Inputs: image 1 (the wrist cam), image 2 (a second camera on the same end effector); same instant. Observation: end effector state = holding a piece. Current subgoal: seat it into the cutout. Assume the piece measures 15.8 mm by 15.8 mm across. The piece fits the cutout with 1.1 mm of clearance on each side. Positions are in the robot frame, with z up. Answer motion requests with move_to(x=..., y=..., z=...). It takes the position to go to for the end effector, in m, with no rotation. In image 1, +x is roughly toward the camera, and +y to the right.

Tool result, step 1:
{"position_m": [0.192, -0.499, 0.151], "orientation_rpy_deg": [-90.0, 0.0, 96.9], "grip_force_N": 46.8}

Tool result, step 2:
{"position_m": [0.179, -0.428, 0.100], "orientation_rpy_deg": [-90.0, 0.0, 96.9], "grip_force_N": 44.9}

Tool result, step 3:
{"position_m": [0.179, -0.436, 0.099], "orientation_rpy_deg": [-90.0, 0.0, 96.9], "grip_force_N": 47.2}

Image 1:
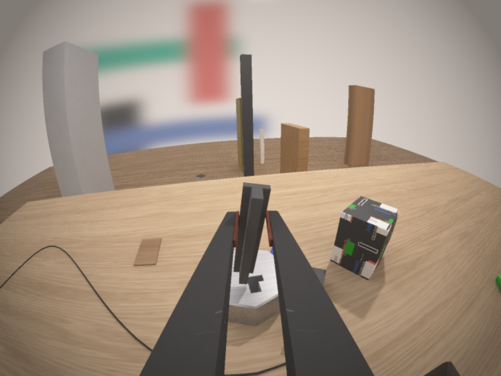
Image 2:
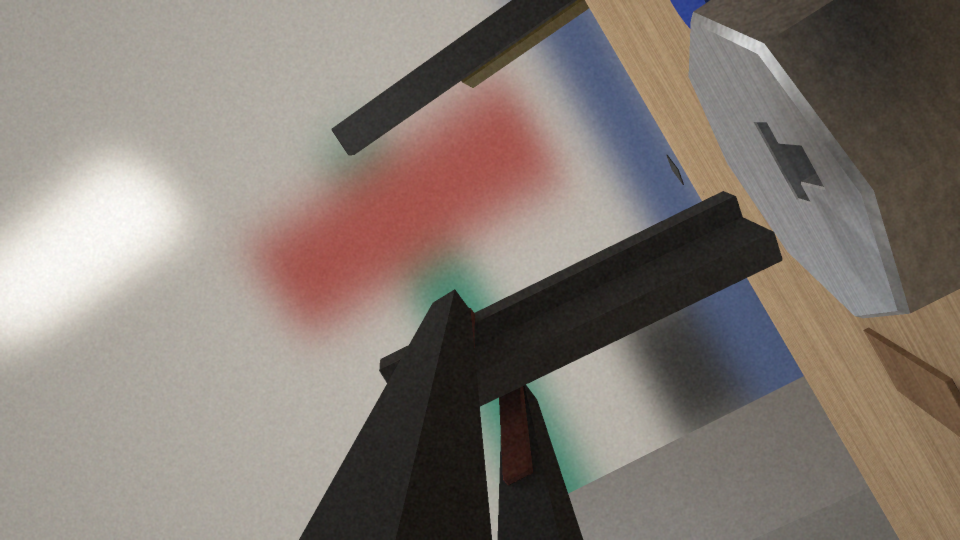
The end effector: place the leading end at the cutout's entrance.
move_to(x=0.177, y=-0.428, z=0.087)
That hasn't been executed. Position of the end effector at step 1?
[0.192, -0.499, 0.151]
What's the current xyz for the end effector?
[0.179, -0.436, 0.099]
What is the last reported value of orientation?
[-90.0, 0.0, 96.9]
